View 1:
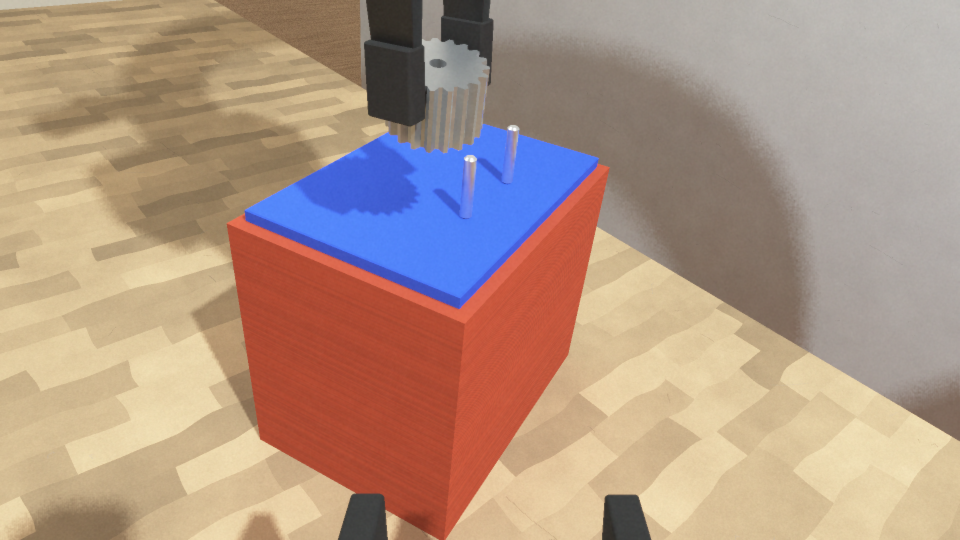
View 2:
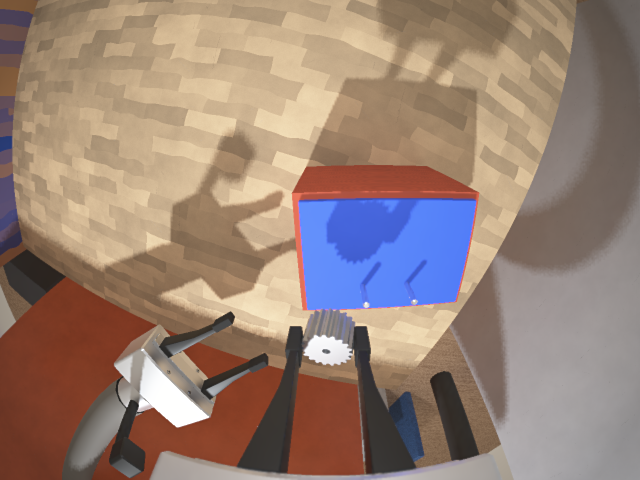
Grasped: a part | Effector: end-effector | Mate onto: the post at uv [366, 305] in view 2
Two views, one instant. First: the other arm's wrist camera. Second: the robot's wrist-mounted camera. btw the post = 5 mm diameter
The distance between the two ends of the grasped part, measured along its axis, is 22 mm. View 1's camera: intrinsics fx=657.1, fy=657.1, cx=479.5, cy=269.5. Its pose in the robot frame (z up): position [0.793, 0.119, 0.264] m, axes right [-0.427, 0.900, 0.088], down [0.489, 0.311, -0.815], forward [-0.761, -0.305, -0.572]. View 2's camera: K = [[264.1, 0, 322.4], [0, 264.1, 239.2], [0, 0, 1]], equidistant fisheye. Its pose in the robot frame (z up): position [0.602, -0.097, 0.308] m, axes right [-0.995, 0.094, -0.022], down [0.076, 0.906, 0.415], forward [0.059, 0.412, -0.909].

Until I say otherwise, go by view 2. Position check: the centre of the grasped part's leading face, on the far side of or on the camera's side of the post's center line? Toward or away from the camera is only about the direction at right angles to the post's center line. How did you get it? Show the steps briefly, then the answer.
View 2: leading end at (331, 324), post at (366, 305)
View 1: leading end at (434, 124), post at (470, 156)
Let g be the gap along the axis, d the offset away from view 2's camera, and s the offset to the right in view 2
s ≈ -25.1 mm
In view 2 it looks 8.3 mm out along the axis: 0.64 g + 0.77 d + 0.08 s = 8.3
In view 1 it looks 9.5 mm out along the axis: 0.9 g - 0.16 d + 0.4 s = 9.5
Solving: g = 21.0 mm, d = -4.1 mm
Answer: Camera's side
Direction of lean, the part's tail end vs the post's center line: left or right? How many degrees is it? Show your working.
Leading end at (331, 324)
20 mm back along its center line: (326, 348)
If it were straight, that would be at (332, 346)
The difference has a component of 5.6 px left
At about 1.65 px/mm, that's 5.6 / 1.65 = 3.4 mm
Its tail end leans asin(3.4 / 20) = 10° that way, so its leading end points right
Answer: 10° left
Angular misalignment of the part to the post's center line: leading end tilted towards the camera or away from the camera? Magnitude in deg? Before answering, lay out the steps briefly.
Leading end at (331, 324)
20 mm back along its center line: (326, 348)
If it were straight, that would be at (332, 346)
The difference has a component of 2.1 px away from the camera
At about 1.09 px/mm, that's 2.1 / 1.09 = 1.9 mm
Its tail end leans asin(1.9 / 20) = 5° that way, so its leading end points towards the camera
Answer: 5° towards
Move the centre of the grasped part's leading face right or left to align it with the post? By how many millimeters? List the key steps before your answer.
Leading end at (331, 324), post at (366, 305)
Gap along the axis ≈ 20.8 mm
Pushed straight on, it lands at (331, 305)
Its miss has a component of 34.6 px left
Scale that way ≈ 1.38 px/mm
Offset = 34.6 / 1.38 = 25.1 mm
Answer: 25.1 mm right
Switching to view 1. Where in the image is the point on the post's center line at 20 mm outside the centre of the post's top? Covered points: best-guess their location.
(475, 105)
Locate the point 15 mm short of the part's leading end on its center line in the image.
(436, 83)
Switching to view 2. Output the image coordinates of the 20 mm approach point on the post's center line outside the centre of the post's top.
(369, 324)
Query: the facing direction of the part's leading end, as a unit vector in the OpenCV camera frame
[0.18, -0.51, 0.84]
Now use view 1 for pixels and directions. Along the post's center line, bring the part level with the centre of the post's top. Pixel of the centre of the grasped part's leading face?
(431, 180)
